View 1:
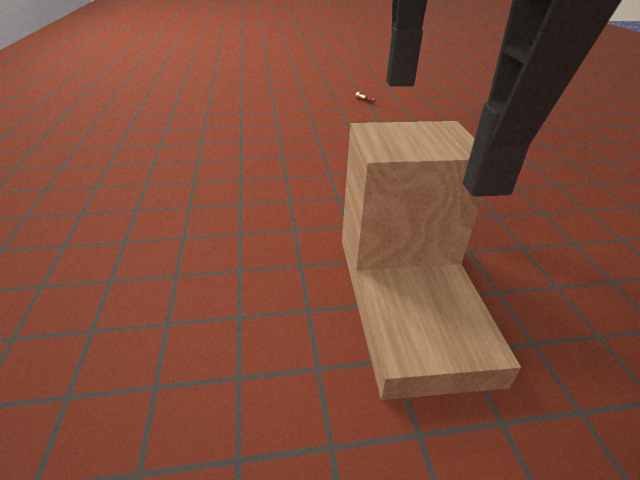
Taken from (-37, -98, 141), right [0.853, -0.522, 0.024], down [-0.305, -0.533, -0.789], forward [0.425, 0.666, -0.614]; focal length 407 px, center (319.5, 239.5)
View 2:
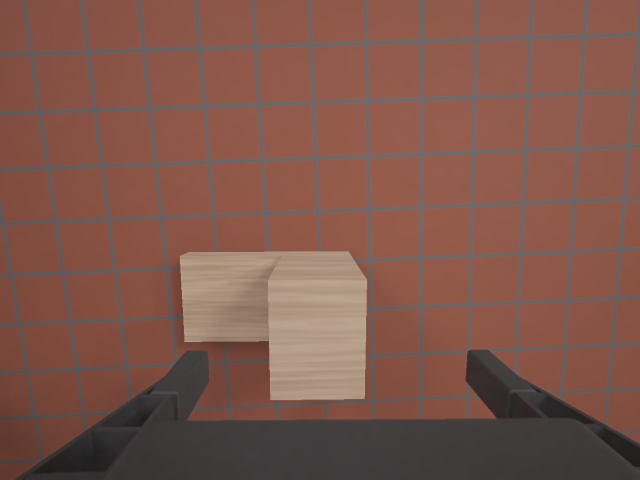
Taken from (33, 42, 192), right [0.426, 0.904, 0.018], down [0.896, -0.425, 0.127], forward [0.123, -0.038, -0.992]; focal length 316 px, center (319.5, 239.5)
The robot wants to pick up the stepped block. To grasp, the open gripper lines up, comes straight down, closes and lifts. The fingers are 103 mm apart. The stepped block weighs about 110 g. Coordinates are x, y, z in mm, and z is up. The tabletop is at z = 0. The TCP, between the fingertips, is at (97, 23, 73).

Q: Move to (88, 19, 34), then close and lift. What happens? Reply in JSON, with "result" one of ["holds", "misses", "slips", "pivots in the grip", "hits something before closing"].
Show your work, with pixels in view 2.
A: Open fingertips: (220, 314) and (418, 314)
Their height above the table: 34 mm
Way in: clear.
The fingers overlap it by 35 mm from their tips.
Width at the pads: 39 mm
Once gripped, the pads press on it head-on.
Weight: about 110 g
Center of mass: (296, 307), 13 mm horizontally from the middle of where it's gripped
The pads can hold that.
Answer: {"result": "holds"}
